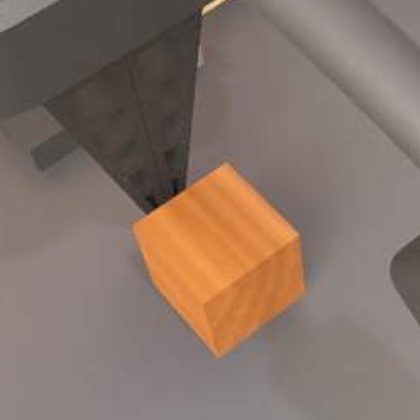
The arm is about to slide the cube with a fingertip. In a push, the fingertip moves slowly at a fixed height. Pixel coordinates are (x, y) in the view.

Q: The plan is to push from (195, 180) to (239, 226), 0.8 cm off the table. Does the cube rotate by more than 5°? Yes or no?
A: Yes
